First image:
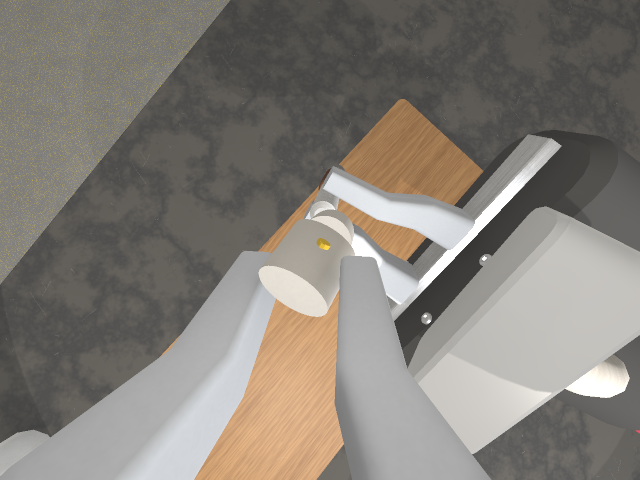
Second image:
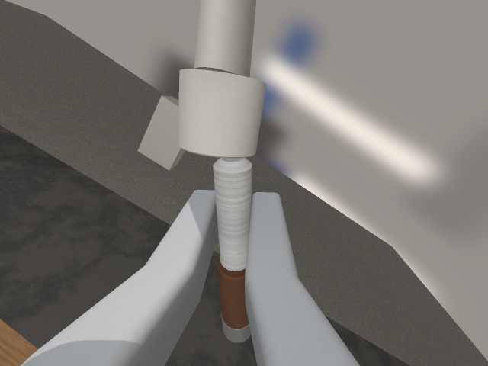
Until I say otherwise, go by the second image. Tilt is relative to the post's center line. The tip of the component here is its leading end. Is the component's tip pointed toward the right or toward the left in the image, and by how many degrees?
Toward the left, 9°

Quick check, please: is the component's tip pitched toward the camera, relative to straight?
Yes

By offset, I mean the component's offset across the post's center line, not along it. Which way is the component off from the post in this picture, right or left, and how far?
Left, 3 mm

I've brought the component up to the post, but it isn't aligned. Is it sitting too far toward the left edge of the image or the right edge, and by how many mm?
The left edge, 3 mm

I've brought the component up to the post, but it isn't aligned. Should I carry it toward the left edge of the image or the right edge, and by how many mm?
The right edge, 3 mm

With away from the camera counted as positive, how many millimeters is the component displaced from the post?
-5 mm

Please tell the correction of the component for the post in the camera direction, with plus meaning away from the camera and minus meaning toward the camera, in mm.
+5 mm

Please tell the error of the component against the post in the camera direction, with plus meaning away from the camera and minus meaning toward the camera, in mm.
-5 mm
